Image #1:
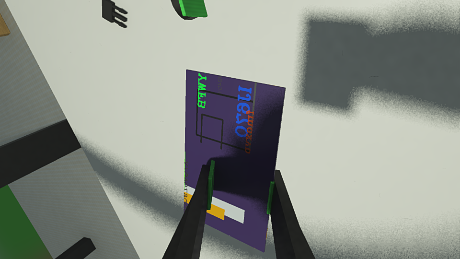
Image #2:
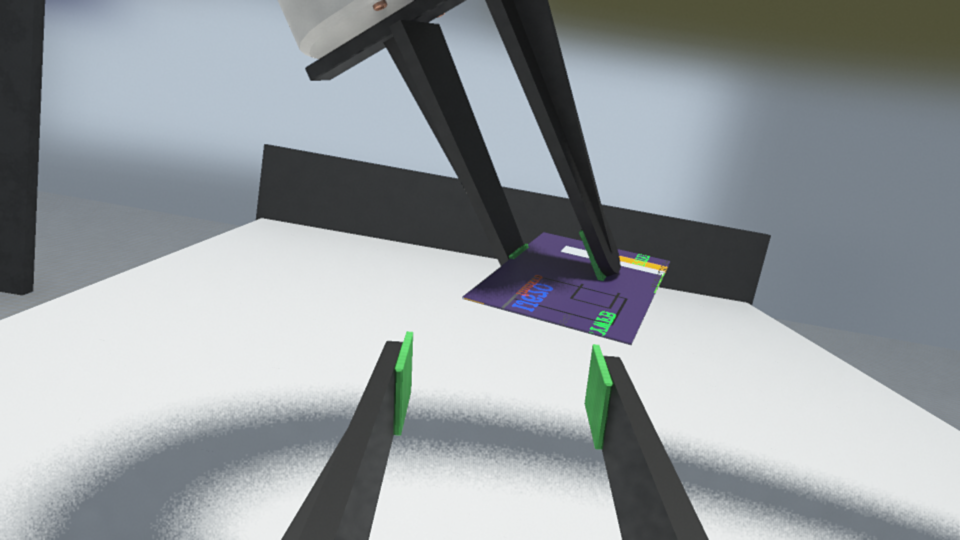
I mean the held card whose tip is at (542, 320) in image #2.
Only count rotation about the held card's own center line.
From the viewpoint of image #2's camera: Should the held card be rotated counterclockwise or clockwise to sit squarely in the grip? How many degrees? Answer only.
32 degrees counterclockwise
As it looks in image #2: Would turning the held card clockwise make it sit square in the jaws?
No
